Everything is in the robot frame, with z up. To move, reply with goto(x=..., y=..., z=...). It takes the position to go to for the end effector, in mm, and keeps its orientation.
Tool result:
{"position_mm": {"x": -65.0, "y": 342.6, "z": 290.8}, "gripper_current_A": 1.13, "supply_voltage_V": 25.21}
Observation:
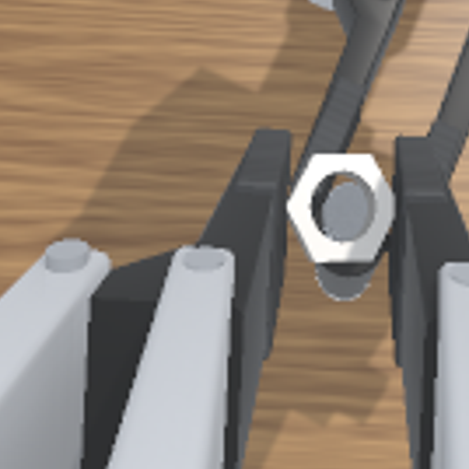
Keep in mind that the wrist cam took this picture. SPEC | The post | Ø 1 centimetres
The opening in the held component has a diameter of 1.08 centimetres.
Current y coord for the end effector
342.6 mm
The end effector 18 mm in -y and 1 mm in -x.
goto(x=-66.0, y=324.6, z=290.8)
